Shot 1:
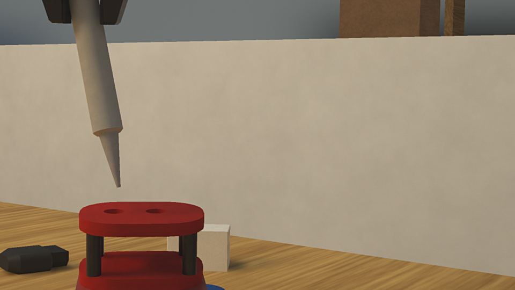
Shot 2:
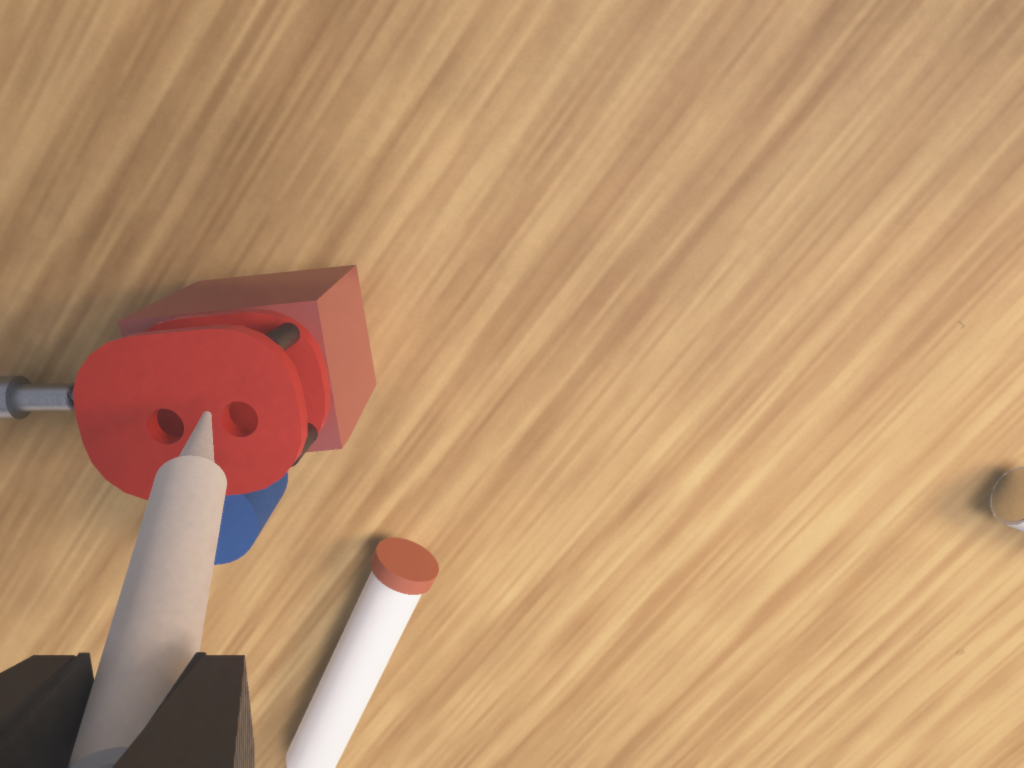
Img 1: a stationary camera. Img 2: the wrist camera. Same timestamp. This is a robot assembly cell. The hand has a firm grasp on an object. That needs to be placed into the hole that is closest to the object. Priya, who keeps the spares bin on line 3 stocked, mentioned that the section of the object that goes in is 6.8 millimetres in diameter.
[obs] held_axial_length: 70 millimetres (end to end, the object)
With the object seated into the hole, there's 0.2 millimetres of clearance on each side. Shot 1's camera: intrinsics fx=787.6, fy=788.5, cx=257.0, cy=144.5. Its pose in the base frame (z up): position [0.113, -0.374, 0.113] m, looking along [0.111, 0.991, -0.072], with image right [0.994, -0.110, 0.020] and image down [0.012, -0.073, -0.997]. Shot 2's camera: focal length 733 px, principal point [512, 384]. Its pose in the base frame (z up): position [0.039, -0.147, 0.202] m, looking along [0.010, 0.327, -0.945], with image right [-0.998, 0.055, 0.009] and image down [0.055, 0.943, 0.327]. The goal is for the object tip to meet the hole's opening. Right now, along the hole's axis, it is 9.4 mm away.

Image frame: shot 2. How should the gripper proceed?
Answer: Swing the object's rear end 13° to the left and 16° toward the top of the picture, pivoting on its leading end. Move the object 2.0 mm to the right and 3.9 mm toward the bottom of the picture. Then slide it straight in.
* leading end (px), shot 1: [118, 187]
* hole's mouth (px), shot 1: [114, 211]
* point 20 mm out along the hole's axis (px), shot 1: [114, 154]
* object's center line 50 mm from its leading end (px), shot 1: [92, 47]
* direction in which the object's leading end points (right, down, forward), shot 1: [0.21, 0.97, -0.12]
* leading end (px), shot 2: [207, 414]
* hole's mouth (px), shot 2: [239, 419]
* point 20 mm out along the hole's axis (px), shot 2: [196, 455]
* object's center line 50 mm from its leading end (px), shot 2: [156, 634]
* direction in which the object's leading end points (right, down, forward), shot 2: [-0.22, -0.51, 0.83]
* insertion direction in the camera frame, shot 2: [0.00, -0.26, 0.97]
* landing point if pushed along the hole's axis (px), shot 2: [226, 399]
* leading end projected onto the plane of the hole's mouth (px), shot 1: [118, 214]

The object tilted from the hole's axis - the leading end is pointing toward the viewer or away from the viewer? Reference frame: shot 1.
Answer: toward

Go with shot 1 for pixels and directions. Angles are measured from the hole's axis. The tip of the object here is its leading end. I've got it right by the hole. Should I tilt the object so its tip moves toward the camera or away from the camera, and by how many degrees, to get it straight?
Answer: Tip away from the camera, 18°
